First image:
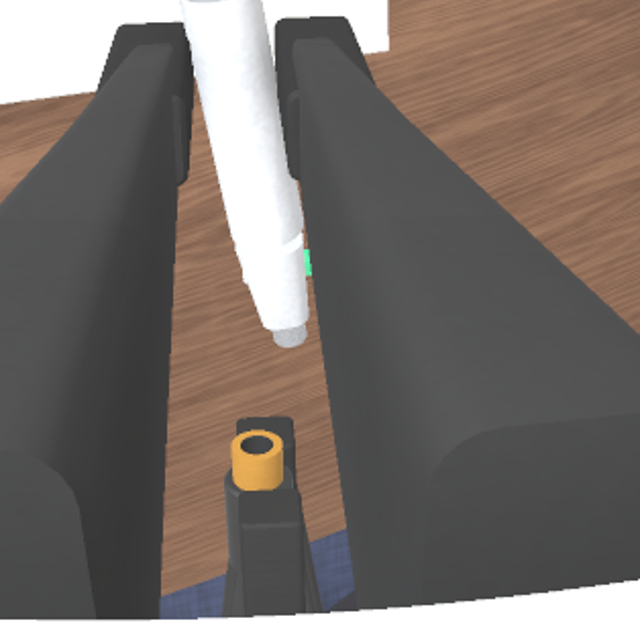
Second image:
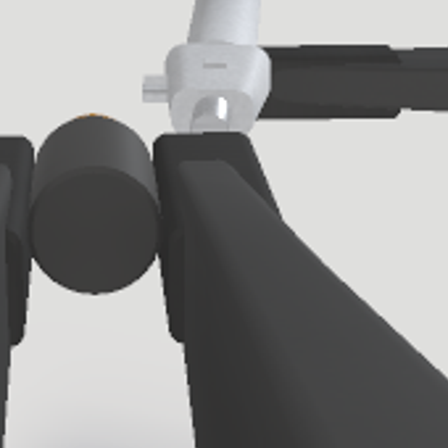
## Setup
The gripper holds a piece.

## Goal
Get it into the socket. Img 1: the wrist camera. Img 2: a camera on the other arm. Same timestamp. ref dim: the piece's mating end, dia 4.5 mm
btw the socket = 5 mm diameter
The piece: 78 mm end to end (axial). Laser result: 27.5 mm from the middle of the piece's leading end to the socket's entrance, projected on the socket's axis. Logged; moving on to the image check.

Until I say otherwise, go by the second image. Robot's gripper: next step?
Tilt the piece's rear end 9 deg left and 7 deg away from the camera, pivoting on its tip. Move the piece 12.4 mm left and 7.2 mm towards the camera. Then push it straight in.
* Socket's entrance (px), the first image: [256, 444]
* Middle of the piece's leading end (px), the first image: [290, 337]
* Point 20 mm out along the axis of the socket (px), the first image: [252, 336]
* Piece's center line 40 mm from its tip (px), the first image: [235, 75]
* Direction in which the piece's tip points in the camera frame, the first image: [0.17, 0.90, 0.41]
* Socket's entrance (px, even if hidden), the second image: [93, 154]
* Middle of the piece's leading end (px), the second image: [209, 131]
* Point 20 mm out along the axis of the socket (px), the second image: [92, 105]
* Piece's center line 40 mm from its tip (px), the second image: [225, 19]
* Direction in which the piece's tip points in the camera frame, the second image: [-0.10, 0.39, -0.91]
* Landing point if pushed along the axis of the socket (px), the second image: [231, 202]
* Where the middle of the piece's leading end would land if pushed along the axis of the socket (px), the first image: [294, 495]
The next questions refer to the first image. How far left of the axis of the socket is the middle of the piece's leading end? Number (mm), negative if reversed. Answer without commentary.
-5.5
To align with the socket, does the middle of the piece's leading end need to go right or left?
Left
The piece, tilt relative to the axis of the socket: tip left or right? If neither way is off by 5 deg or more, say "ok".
Right
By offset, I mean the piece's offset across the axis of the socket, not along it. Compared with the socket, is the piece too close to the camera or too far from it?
Too close
